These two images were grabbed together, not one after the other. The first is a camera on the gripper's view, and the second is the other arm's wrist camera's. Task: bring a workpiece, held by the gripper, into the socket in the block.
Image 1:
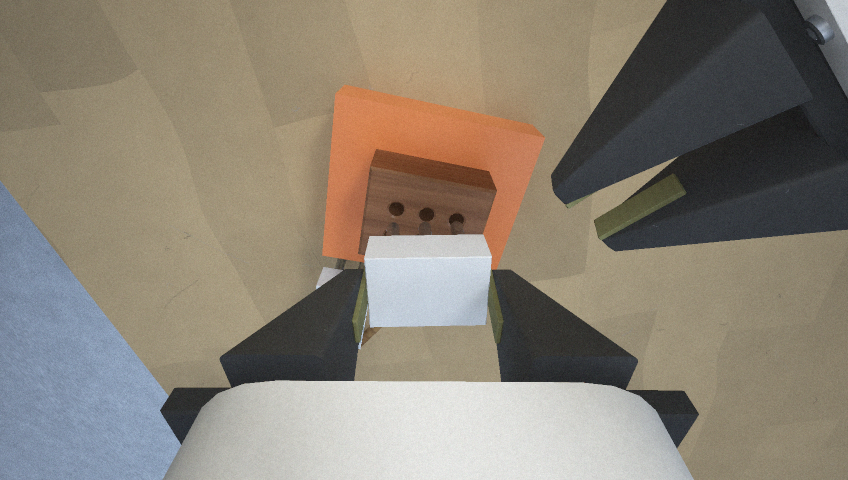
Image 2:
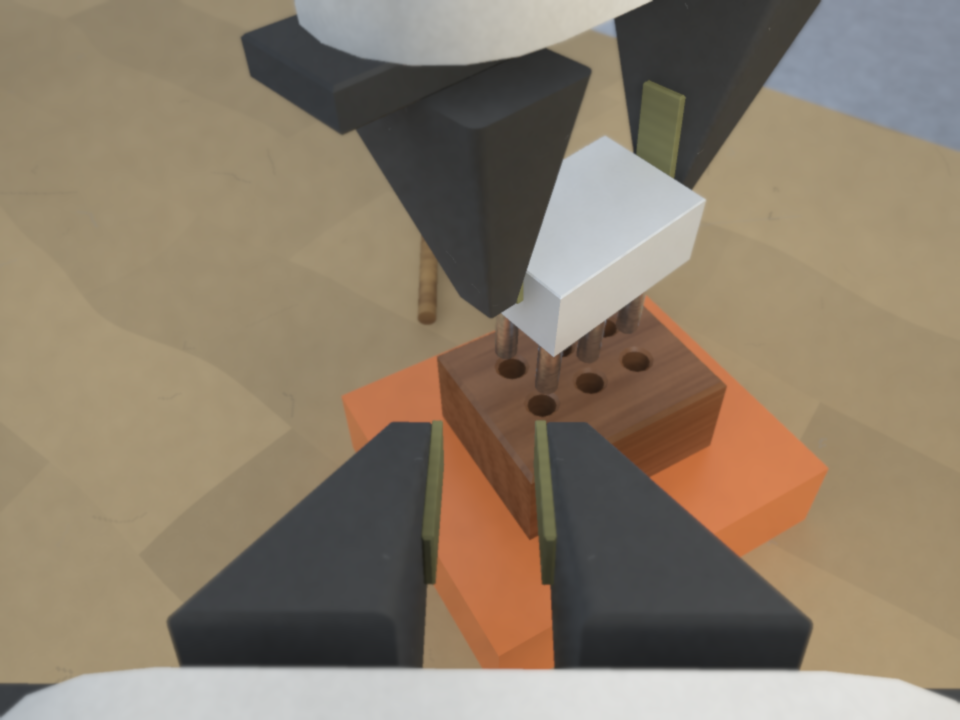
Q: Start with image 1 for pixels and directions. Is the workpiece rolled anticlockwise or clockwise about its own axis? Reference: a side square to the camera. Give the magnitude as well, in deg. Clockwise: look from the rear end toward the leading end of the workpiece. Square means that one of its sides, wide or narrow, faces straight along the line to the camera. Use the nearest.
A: 3 degrees clockwise
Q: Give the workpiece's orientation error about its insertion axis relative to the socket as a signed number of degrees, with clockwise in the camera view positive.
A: -12°
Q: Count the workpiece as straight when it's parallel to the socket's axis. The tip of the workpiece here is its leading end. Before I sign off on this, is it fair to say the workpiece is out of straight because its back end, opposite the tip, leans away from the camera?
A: No
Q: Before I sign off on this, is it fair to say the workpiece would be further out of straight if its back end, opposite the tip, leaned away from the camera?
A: No
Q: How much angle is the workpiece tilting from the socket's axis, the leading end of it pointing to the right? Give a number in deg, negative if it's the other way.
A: -1
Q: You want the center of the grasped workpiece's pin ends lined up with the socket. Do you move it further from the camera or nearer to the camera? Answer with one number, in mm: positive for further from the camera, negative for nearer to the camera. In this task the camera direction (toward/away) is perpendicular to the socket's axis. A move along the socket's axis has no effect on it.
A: -2.0
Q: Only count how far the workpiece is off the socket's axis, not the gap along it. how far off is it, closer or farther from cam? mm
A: farther, 2.0 mm
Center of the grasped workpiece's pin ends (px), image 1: (425, 241)
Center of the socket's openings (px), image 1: (423, 228)
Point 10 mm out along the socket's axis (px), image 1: (423, 241)
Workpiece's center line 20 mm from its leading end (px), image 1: (426, 267)
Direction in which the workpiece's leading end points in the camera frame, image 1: [-0.02, -0.44, 0.90]
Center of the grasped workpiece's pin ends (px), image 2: (567, 337)
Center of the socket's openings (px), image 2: (574, 362)
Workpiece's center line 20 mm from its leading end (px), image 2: (576, 270)
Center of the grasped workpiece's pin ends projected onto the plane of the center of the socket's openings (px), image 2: (565, 359)
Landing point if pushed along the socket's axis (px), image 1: (424, 233)
